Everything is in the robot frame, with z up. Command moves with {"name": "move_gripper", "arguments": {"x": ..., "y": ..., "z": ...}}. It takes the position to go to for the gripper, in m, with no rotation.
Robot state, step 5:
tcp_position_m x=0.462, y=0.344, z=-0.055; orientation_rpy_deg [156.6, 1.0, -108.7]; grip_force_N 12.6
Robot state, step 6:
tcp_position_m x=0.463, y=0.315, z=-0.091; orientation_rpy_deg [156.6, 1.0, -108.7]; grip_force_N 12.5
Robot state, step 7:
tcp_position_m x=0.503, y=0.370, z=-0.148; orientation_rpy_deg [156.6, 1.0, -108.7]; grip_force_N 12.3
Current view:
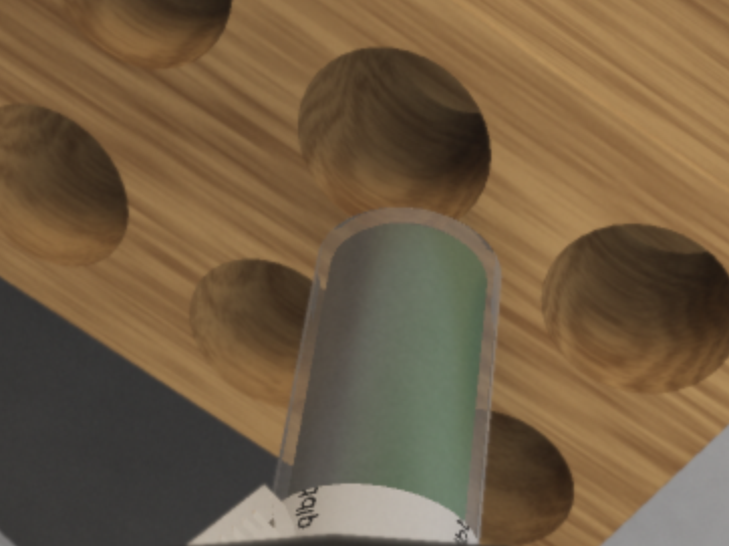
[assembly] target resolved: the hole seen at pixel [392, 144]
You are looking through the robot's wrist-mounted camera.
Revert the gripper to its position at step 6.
{"name": "move_gripper", "arguments": {"x": 0.463, "y": 0.315, "z": -0.091}}
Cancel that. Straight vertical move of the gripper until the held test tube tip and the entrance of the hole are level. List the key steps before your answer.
Now at x=0.503, y=0.370, z=-0.148
Move by x=0.000, y=0.000, z=-0.004
x: 0.503 + 0.000 = 0.503
y: 0.370 + 0.000 = 0.370
z: -0.148 - 0.004 = -0.152
Answer: {"name": "move_gripper", "arguments": {"x": 0.503, "y": 0.370, "z": -0.152}}
